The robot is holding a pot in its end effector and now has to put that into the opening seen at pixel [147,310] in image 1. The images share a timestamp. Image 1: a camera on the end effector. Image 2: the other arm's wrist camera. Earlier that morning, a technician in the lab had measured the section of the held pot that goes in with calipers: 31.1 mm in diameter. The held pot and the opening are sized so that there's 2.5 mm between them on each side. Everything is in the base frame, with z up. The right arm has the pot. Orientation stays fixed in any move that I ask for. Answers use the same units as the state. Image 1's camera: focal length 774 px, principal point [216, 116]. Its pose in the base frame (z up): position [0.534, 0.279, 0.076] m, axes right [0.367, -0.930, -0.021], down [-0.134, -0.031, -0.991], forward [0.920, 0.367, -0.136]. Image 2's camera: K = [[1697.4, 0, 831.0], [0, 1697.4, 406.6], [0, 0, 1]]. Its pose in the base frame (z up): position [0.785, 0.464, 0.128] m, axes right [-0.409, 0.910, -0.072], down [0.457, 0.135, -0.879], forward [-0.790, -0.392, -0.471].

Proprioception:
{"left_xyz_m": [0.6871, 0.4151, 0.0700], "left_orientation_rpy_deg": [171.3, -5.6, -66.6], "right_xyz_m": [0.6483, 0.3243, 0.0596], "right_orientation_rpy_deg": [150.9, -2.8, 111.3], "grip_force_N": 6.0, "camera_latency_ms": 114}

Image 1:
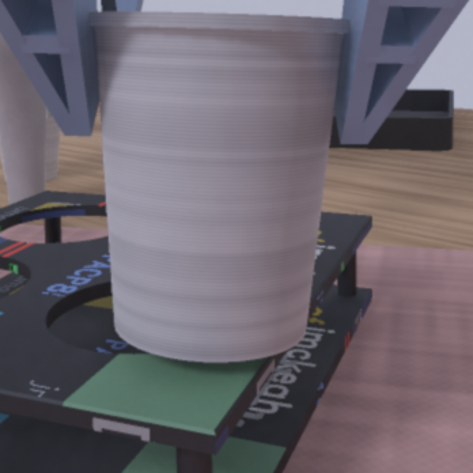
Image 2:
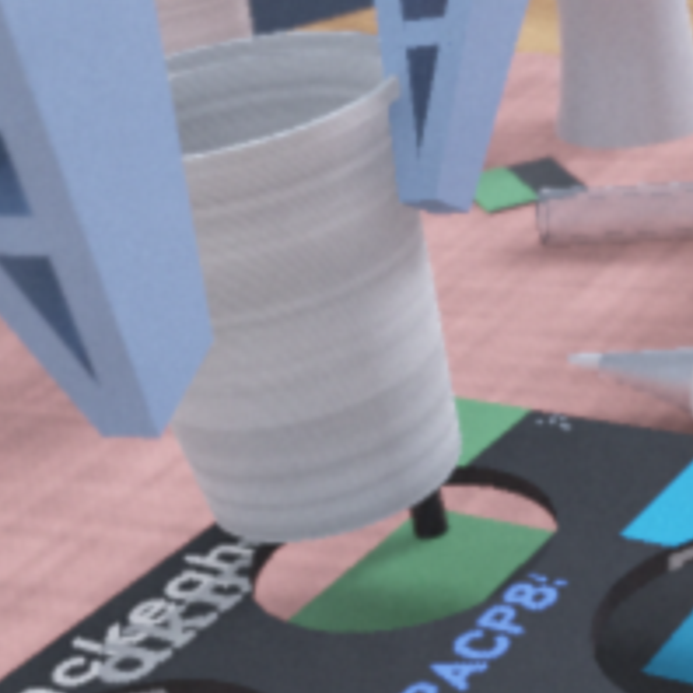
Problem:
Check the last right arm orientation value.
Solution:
[150.9, -2.8, 111.3]
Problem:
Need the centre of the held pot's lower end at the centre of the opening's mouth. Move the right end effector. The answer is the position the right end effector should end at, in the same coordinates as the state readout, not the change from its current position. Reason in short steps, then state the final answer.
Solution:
Now at [0.6483, 0.3243, 0.0596]
Move by [0.0077, 0.0155, -0.0028]
x: 0.6483 + 0.0077 = 0.6560
y: 0.3243 + 0.0155 = 0.3398
z: 0.0596 - 0.0028 = 0.0568
So: [0.6560, 0.3398, 0.0568]
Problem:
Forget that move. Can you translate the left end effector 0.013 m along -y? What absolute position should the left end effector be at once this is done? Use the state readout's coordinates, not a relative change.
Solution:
[0.6871, 0.4021, 0.0700]
